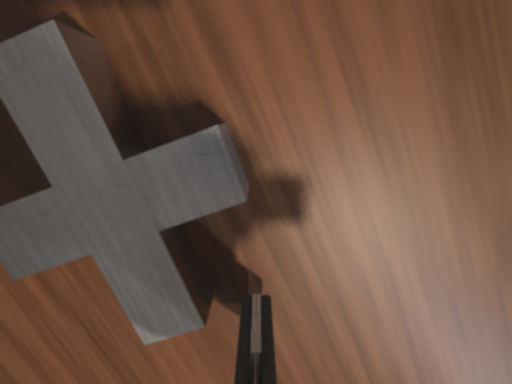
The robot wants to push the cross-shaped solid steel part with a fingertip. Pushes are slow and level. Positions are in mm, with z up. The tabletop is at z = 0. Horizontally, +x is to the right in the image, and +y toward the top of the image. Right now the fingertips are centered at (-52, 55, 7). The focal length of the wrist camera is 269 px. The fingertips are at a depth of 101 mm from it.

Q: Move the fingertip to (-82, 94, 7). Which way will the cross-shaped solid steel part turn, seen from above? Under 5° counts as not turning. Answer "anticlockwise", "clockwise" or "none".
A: none

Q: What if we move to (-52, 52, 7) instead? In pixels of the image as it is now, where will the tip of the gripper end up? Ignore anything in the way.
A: (256, 321)
